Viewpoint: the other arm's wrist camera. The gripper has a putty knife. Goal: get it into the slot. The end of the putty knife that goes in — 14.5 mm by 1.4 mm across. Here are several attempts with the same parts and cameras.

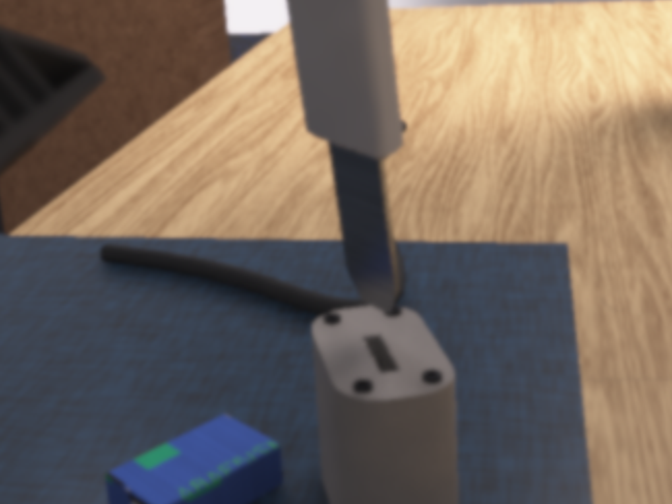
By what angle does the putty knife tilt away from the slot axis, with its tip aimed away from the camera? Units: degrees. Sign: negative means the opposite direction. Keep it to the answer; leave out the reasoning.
13
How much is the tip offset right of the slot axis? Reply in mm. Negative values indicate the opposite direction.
-0.5
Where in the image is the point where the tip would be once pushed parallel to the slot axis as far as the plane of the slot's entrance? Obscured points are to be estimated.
x=377, y=330
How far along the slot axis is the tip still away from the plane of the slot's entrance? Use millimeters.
5.9 mm

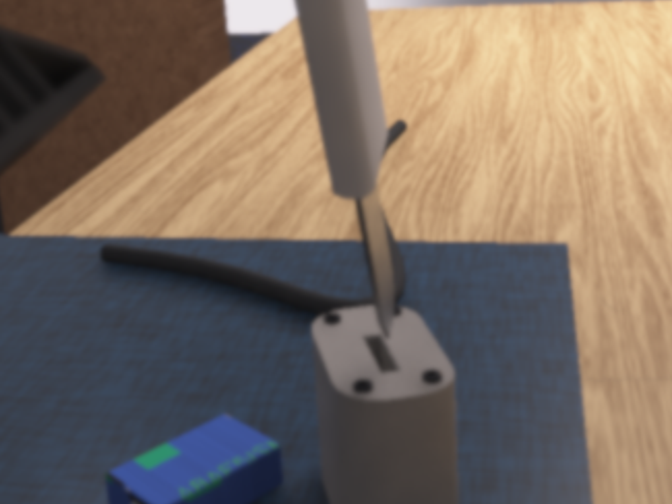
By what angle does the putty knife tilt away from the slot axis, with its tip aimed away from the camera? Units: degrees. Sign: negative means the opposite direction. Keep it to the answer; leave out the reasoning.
19
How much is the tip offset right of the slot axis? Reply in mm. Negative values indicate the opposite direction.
2.4
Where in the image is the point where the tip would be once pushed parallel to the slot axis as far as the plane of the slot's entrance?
x=391, y=353
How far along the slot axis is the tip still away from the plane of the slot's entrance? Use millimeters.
6.6 mm

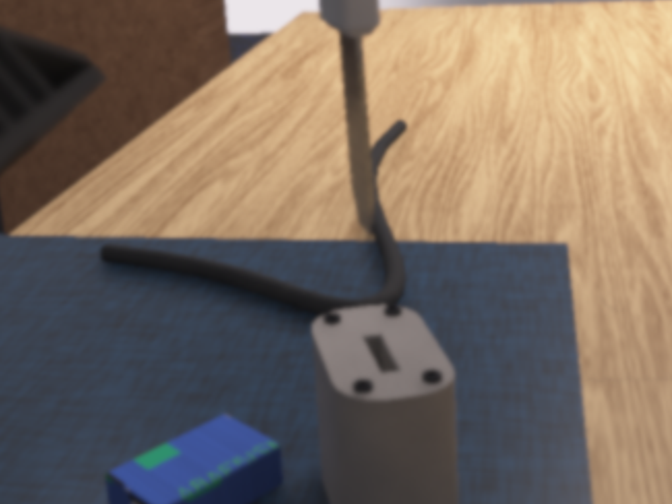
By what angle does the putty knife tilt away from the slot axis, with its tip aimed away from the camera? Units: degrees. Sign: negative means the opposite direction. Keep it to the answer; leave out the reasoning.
-2
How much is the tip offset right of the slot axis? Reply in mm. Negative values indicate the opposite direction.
-1.9
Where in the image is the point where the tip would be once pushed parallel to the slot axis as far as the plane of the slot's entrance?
x=371, y=349
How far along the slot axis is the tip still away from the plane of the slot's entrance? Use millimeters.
27.9 mm

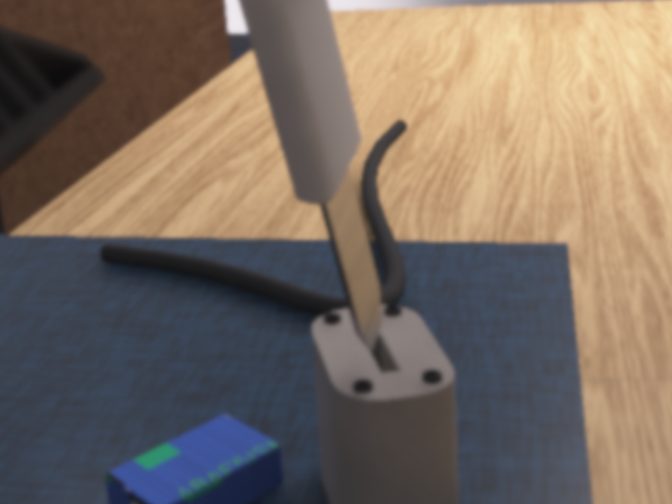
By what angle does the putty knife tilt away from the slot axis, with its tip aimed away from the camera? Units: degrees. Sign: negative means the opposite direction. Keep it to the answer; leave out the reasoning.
15
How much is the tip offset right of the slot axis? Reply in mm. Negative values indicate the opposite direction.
-0.9
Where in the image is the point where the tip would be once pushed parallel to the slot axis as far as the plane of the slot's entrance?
x=376, y=359
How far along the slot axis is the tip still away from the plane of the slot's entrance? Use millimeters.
5.0 mm

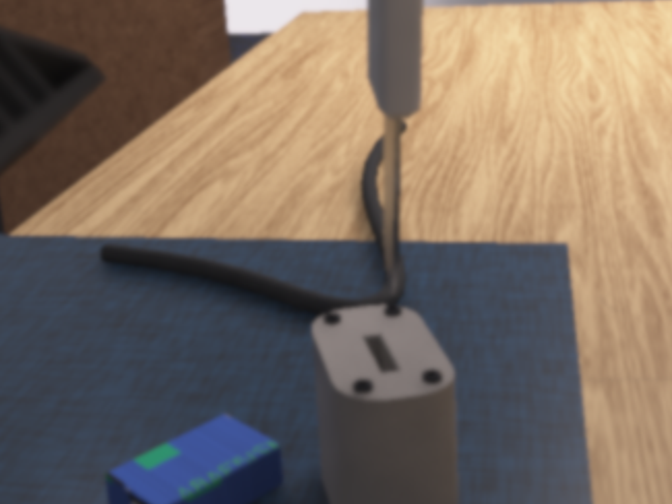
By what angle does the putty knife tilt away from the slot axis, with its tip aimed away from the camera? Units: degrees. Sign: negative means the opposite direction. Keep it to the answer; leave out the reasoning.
9
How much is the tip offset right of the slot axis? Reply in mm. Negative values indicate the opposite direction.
2.8
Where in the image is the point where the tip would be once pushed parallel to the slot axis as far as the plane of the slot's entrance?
x=393, y=352
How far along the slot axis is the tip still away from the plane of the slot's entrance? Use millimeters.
16.0 mm

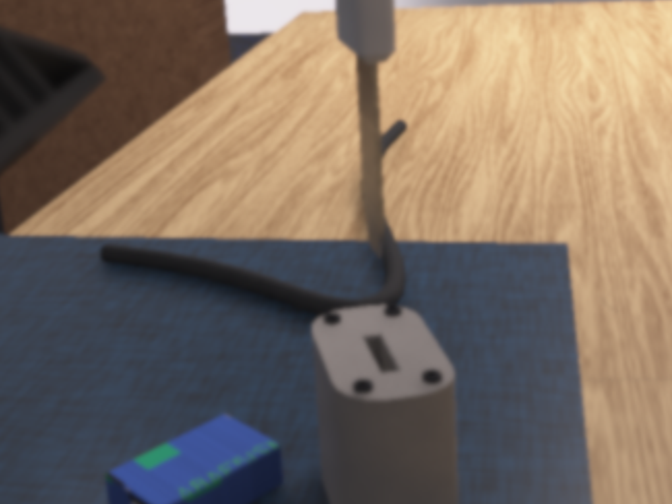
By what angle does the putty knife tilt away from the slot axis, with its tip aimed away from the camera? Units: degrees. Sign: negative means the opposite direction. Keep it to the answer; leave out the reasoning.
0
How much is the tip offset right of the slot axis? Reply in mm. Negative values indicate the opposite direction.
0.0
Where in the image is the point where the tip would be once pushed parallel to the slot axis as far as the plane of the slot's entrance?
x=380, y=352
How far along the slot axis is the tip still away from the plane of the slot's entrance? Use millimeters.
23.5 mm

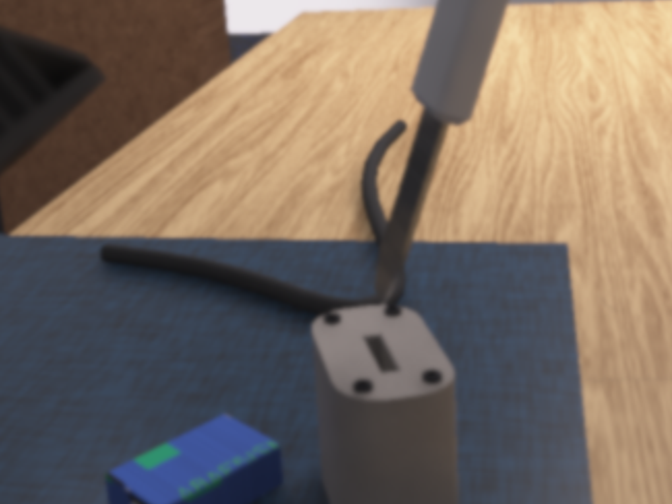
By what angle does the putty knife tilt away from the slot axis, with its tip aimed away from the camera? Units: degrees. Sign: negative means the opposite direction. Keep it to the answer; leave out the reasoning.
-4
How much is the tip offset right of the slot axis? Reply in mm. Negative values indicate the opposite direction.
0.3
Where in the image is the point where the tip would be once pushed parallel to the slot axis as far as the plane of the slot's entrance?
x=381, y=345
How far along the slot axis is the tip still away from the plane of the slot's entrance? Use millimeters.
11.6 mm

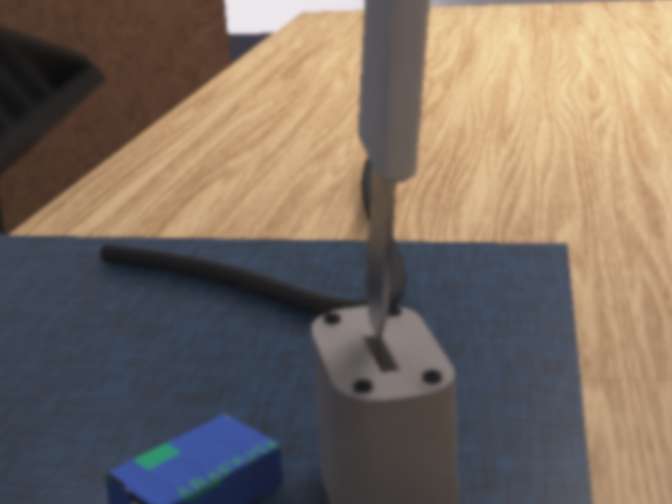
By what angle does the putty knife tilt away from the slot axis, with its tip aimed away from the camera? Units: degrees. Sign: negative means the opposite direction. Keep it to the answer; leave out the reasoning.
10
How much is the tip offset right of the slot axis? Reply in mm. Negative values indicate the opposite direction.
-1.1
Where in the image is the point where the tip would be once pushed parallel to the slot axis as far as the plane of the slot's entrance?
x=374, y=337
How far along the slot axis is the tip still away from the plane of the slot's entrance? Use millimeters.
1.8 mm
